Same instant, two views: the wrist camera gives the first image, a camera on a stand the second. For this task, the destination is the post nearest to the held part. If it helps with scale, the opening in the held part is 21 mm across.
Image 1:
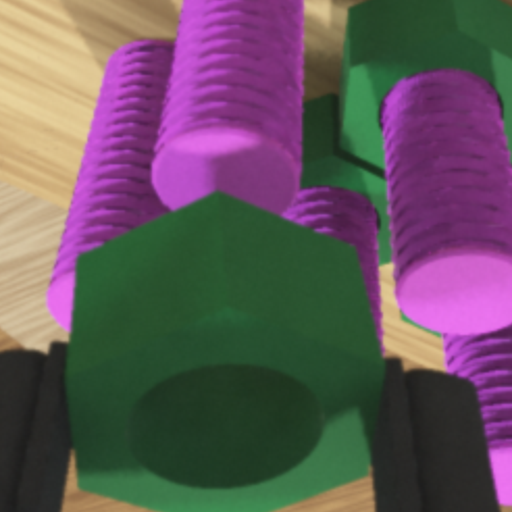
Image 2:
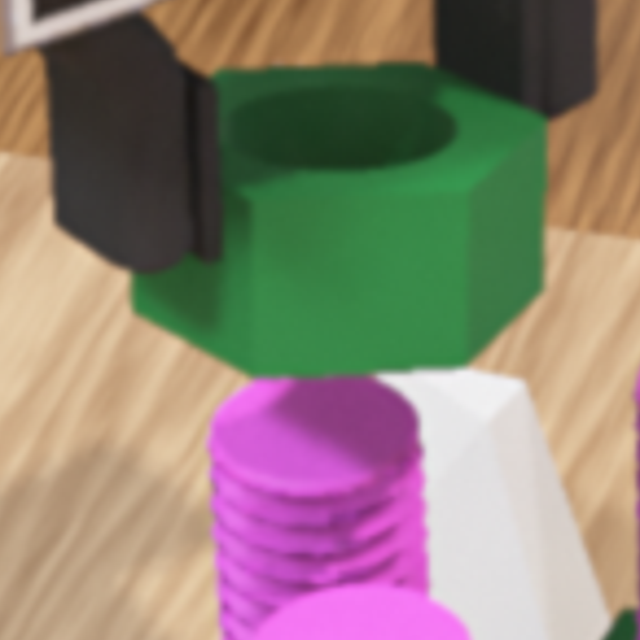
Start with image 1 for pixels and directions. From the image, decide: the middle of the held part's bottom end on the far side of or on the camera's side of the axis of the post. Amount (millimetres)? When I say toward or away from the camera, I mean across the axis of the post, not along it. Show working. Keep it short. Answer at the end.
Image 1: leading end at x=215, y=305, post at x=225, y=184
Image 2: leading end at x=339, y=304, post at x=315, y=423
Let g be the gap along the axis, d the offset away from image 1's camera, and s the offset to the right in image 1
s ≈ 0.3 mm
In image 1 it looks 14.4 mm out along the axis: 0.74 g + 0.67 d = 14.4
In image 2 it looks 10.5 mm out along the axis: 0.82 g - 0.48 d + 0.3 s = 10.5
Solving: g = 15.4 mm, d = 4.5 mm
So: Far side, 4.5 mm

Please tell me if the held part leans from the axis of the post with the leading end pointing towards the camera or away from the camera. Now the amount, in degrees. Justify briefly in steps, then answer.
Leading end at x=215, y=305
10 mm back along its center line: x=221, y=374
If it were straight, that would be at x=208, y=380
The difference has a component of 6.1 px towards the camera
At about 4.96 px/mm, that's 6.1 / 4.96 = 1.2 mm
Its rear end leans asin(1.2 / 10) = 7° that way, so its leading end points away from the camera
So: Away, 7°
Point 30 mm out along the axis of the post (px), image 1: x=203, y=396
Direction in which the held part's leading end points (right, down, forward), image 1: [-0.05, -0.53, 0.84]
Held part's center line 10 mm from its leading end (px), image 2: x=339, y=201
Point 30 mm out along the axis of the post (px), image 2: x=300, y=145
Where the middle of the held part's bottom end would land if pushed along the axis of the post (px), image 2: x=346, y=445
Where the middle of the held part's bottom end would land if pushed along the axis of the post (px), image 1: x=225, y=208

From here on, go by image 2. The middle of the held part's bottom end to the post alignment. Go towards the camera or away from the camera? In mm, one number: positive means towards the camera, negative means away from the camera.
-3.7

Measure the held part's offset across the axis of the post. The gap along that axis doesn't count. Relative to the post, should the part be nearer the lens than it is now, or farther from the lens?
Farther

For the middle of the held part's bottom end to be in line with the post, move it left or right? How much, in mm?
Left, 2.7 mm
